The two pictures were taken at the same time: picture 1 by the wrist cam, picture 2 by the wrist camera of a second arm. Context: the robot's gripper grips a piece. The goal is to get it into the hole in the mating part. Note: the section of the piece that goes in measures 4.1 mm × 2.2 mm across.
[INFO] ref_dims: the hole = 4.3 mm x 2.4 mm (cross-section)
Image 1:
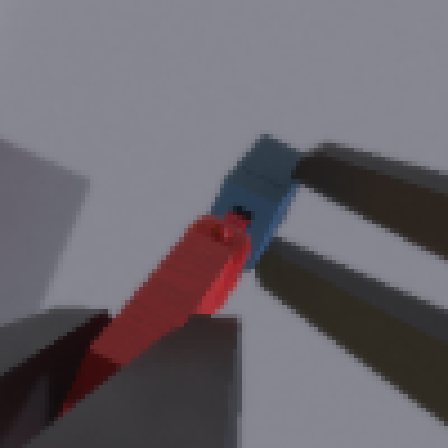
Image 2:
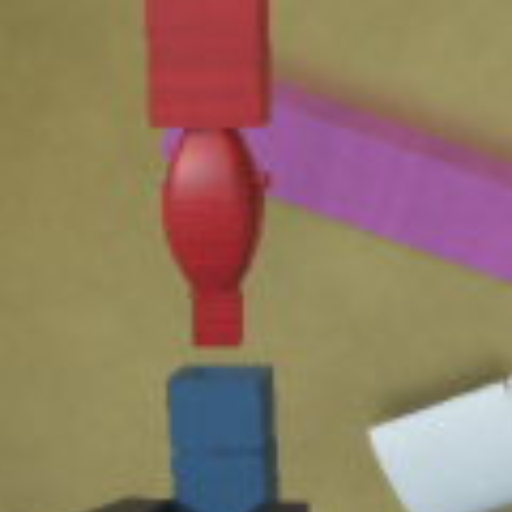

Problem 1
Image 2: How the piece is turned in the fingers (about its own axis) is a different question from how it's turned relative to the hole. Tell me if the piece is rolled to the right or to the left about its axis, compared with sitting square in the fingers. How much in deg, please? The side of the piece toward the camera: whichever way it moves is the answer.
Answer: Left, 24°
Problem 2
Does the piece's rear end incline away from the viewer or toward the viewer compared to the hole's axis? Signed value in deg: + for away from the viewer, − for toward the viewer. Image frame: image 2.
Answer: 0
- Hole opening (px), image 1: (236, 226)
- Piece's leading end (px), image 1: (231, 232)
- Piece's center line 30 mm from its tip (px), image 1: (166, 319)
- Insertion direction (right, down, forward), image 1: [0.01, -0.19, 0.98]
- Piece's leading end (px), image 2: (218, 344)
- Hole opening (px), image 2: (220, 373)
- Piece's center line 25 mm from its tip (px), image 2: (208, 58)
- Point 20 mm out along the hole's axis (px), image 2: (210, 147)
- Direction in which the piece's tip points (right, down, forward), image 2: [0.00, 0.98, 0.18]
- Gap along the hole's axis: 2.6 mm
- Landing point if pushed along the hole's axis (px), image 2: (220, 373)
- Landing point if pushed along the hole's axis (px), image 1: (236, 226)
